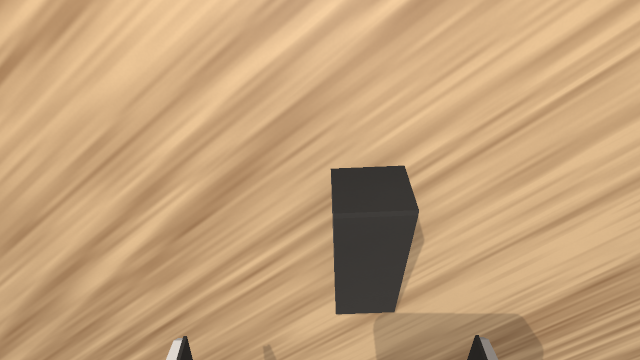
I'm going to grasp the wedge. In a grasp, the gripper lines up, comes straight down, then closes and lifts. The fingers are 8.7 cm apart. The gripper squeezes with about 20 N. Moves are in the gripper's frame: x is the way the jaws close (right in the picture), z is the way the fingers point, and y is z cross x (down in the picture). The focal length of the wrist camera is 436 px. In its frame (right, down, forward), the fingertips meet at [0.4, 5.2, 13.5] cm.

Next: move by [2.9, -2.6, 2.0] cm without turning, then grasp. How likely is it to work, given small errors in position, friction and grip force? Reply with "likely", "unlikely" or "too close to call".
unlikely
